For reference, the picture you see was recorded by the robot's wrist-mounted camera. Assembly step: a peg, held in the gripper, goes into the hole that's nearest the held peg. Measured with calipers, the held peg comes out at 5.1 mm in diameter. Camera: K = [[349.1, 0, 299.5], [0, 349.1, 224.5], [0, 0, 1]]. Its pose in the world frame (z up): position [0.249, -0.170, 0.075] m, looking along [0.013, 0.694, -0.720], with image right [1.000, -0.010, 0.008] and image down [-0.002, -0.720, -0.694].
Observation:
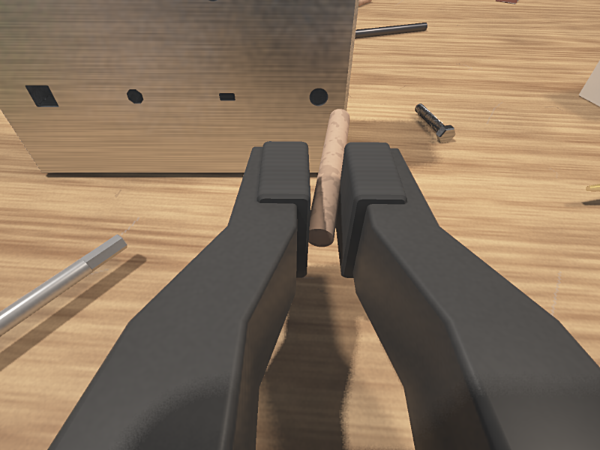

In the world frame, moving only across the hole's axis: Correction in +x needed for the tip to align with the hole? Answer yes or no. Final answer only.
No
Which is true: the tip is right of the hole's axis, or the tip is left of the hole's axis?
Right
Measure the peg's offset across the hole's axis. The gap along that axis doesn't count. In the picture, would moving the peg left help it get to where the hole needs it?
Yes
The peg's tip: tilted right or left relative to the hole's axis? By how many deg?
Right, 10.4°
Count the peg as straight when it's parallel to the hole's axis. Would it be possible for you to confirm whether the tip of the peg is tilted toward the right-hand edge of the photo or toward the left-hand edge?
It is tilted toward the right-hand edge.
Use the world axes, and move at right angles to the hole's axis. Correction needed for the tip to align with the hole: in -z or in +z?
-z
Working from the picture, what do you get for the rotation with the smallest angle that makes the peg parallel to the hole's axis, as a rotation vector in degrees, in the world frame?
[-3, 0, 10]
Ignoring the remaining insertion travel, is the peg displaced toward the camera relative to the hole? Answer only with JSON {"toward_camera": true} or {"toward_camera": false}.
{"toward_camera": true}
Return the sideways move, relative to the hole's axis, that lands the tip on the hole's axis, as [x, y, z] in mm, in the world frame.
[-4.5, 0.0, -1.7]
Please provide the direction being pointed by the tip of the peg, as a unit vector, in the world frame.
[0.18, 0.98, 0.05]
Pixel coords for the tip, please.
(339, 118)
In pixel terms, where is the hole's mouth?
(318, 97)
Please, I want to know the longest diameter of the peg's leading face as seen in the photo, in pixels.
20 px
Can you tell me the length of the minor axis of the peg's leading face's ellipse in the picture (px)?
18 px
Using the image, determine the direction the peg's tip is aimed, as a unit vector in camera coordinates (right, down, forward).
[0.17, -0.74, 0.65]
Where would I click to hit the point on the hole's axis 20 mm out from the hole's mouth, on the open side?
(322, 135)
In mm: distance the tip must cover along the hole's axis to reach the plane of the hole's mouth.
14.9 mm
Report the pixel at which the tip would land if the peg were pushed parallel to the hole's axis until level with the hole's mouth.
(335, 91)
